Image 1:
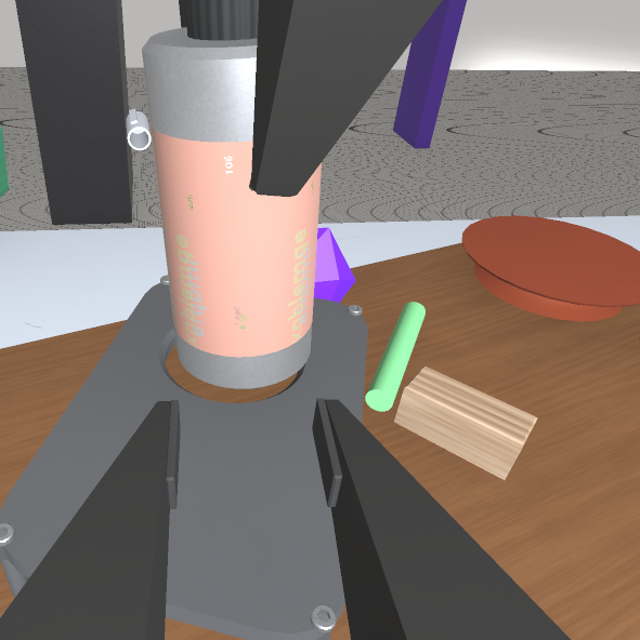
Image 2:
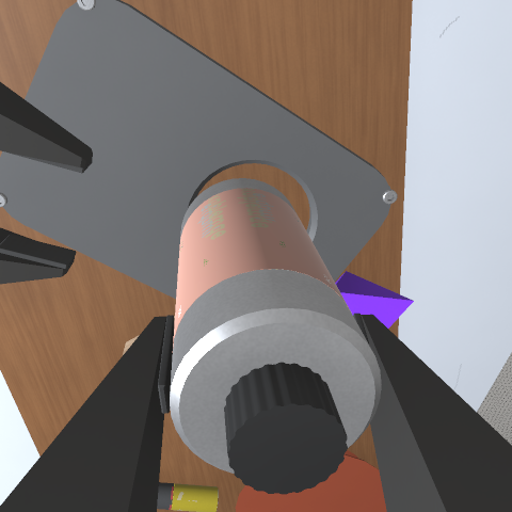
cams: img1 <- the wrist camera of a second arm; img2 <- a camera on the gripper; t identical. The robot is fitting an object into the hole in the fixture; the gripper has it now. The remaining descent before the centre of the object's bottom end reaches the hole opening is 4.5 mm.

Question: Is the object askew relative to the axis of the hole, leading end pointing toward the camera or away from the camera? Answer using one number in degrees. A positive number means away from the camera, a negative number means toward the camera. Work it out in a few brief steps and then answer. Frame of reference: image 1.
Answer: If it were straight, the object would be seen about 52° from end-on
It's seen about 53° from end-on
Its rear end leans 53 - 52 = 1° away from the camera, so its leading end points toward the camera
Answer: -1
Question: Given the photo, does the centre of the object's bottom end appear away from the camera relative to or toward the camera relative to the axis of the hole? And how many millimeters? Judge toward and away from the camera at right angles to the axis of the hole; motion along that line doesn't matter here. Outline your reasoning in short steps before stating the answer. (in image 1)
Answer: Image 1: leading end at (243, 349), hole at (232, 352)
Image 2: leading end at (240, 234), hole at (252, 223)
Let g be the gap along the axis, d the offset away from image 1's camera, and s the offset to the right in image 1
s ≈ 3.8 mm
In image 1 it looks 1.2 mm out along the axis: 0.78 g + 0.62 d - 0.01 s = 1.2
In image 2 it looks -5.1 mm across the axis (right is positive): 0.86 d - 0.5 s = -5.1
Solving: g = 4.5 mm, d = -3.7 mm
Answer: Toward, 3.7 mm
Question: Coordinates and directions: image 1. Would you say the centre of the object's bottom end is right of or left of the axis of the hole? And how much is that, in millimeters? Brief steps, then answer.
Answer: Leading end at (243, 349), hole at (232, 352)
Gap along the axis ≈ 4.5 mm
Pushed straight in, it lands at (242, 359)
Its miss has a component of 10.9 px right
Scale that way ≈ 2.87 px/mm
Offset = 10.9 / 2.87 = 3.8 mm
Answer: Right, 3.8 mm
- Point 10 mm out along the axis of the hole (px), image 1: (233, 329)
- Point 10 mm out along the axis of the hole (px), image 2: (253, 235)
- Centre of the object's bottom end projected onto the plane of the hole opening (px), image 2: (239, 229)
